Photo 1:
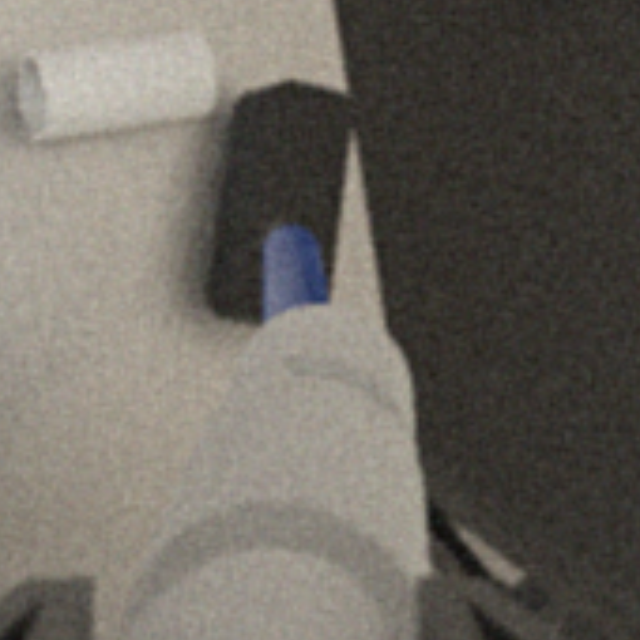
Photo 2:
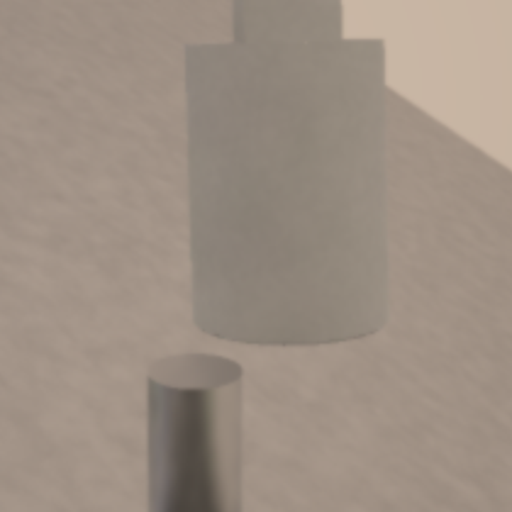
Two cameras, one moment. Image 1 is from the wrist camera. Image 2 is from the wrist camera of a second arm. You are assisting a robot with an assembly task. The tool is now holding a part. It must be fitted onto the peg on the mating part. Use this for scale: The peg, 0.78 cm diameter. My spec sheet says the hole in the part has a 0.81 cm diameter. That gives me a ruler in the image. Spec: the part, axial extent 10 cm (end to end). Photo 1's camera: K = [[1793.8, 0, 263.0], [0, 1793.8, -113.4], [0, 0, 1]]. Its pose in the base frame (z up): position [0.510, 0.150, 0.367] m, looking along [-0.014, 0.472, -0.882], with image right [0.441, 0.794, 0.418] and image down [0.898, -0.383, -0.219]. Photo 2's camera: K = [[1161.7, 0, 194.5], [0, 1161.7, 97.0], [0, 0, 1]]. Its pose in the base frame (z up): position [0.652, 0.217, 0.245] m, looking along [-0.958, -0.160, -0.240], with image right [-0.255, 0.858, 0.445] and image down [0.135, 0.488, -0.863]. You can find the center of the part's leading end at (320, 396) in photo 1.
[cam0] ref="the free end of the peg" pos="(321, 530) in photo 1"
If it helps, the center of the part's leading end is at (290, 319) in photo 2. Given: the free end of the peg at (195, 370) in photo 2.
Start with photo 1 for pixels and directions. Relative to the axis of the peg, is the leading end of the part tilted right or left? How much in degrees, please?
right, 4°
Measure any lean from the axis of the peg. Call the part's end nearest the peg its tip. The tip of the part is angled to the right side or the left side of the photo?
It is angled to the right side.
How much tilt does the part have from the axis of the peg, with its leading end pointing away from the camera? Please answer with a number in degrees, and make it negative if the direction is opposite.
3
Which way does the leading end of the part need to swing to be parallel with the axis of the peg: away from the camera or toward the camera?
toward
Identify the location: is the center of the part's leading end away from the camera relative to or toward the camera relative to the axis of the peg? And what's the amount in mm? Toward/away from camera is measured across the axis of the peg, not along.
toward, 13.0 mm
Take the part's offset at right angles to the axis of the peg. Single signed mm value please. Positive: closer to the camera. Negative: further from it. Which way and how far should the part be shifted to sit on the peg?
-13.0
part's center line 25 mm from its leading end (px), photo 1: (309, 463)
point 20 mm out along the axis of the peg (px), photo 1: (330, 610)
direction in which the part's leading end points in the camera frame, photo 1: [0.07, 0.06, 1.00]
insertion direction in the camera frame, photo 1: [-0.01, 0.02, 1.00]
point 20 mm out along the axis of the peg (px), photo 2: (195, 126)
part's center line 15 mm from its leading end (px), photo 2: (286, 152)
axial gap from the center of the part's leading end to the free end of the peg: 0.9 mm
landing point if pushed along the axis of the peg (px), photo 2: (290, 329)
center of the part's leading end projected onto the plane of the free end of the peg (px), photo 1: (320, 393)
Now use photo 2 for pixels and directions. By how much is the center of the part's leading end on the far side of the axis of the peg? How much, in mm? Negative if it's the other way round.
10.3
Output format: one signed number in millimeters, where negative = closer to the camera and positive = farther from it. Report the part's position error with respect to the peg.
10.3
